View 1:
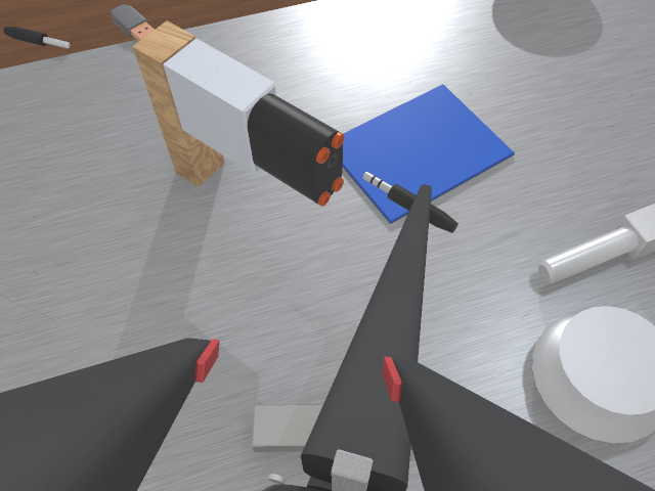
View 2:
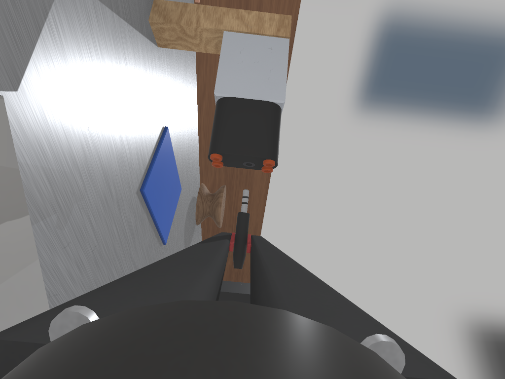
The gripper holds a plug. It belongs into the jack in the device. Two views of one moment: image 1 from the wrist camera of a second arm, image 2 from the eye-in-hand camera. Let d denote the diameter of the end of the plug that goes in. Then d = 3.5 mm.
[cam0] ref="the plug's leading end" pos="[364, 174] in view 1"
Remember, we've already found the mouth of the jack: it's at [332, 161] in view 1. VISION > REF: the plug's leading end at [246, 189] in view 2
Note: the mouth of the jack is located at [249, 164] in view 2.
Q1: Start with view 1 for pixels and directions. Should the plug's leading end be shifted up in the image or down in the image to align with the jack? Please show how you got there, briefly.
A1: Leading end at [364, 174], jack at [332, 161]
Gap along the axis ≈ 15.0 mm
Pushed straight in, it lands at [335, 157]
Its miss has a component of 4.6 px up in the image
Scale that way ≈ 2.38 px/mm
Offset = 4.6 / 2.38 = 1.9 mm
So: down
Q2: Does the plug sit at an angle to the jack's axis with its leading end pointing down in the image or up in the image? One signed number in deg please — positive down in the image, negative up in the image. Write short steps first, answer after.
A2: Leading end at [364, 174]
30 mm back along its center line: [425, 210]
If it were straight, that would be at [425, 210]
The difference has a component of 0.0 px down in the image
At about 2.52 px/mm, that's 0.0 / 2.52 = 0.0 mm
Its tail end leans asin(0.0 / 30) = 0° that way
So: 0
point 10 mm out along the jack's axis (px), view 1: [351, 172]
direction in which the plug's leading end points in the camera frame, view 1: [-0.79, -0.51, 0.33]
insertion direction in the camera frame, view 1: [-0.79, -0.51, 0.33]
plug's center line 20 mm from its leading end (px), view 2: [242, 224]
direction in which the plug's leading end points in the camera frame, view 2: [0.09, -0.95, 0.29]
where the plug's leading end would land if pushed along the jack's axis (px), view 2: [248, 165]
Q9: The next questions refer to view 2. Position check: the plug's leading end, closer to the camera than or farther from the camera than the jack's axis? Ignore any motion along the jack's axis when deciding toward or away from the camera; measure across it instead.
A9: farther
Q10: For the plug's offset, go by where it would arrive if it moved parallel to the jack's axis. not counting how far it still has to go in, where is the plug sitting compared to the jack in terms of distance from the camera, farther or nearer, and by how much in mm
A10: farther, 2.3 mm
